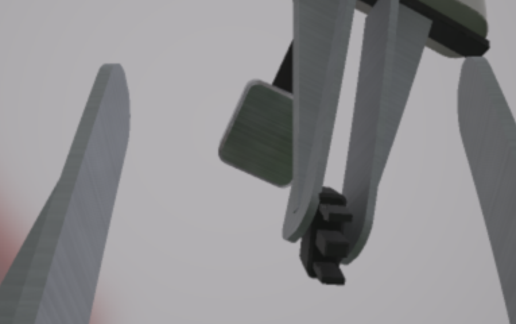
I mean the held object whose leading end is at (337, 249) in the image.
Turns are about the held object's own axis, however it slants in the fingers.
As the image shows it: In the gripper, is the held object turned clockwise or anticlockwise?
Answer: Anticlockwise
